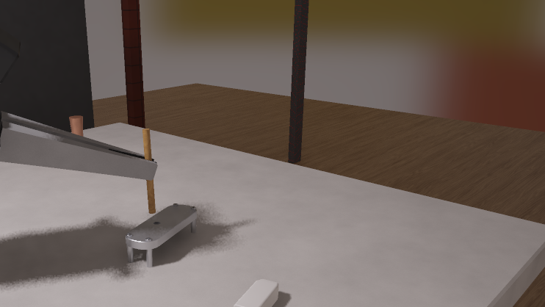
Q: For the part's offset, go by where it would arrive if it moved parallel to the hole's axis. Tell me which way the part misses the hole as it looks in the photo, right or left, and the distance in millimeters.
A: Left, 3 millimeters

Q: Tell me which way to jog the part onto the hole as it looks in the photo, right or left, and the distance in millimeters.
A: Right, 3 millimeters

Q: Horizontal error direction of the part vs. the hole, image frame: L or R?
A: L

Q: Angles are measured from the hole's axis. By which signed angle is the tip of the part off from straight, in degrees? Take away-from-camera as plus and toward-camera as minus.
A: -4°

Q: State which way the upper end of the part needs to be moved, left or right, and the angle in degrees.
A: Right, 2 degrees

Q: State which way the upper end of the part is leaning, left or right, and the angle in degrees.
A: Left, 2 degrees
